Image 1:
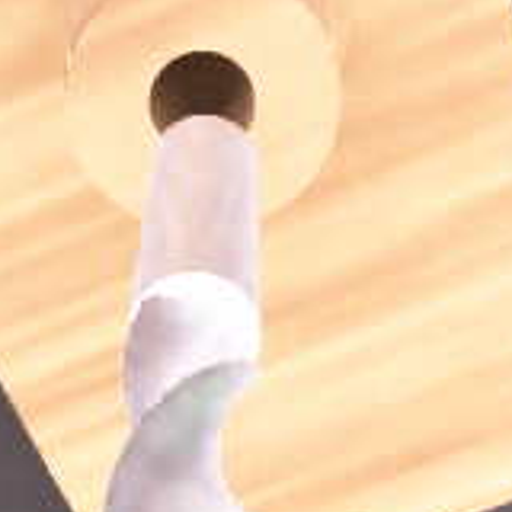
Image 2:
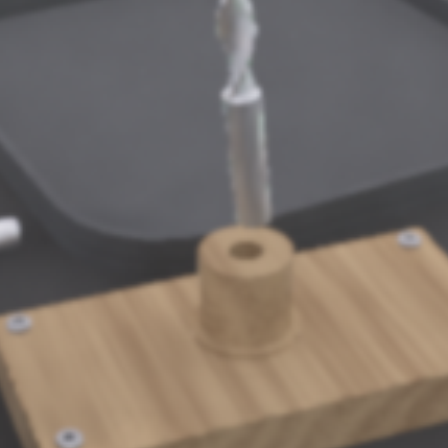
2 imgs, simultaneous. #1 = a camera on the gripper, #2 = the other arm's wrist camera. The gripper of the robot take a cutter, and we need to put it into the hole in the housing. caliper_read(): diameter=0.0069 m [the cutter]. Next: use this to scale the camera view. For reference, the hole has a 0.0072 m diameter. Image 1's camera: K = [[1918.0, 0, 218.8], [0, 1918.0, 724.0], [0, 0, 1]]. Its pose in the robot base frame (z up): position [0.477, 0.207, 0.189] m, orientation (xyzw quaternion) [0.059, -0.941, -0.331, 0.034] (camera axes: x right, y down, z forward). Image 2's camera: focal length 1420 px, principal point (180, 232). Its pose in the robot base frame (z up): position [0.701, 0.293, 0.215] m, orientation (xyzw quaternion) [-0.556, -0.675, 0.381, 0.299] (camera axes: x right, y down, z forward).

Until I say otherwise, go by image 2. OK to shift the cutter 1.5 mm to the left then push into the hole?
Not yet. Swing the cutter's tail end 5° to the right and 2° further from the camera, pivoting on its leading end. Then make that move, and slide it straight in.
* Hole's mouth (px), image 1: (202, 103)
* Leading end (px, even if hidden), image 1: (205, 165)
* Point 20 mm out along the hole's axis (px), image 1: (208, 231)
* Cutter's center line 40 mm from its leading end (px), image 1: (187, 432)
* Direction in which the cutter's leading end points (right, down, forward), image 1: [0.01, -0.56, 0.83]
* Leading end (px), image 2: (253, 221)
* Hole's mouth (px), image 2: (246, 250)
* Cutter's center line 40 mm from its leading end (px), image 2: (236, 35)
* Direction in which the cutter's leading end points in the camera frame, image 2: [0.11, 0.83, 0.55]
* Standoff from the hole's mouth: 6.8 mm
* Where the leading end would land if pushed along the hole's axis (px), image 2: (253, 250)
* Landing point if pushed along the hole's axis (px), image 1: (203, 125)

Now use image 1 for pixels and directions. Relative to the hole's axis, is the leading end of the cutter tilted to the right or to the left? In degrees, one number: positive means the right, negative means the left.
+2

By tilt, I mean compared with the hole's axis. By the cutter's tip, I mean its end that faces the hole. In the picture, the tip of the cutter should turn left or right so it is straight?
left
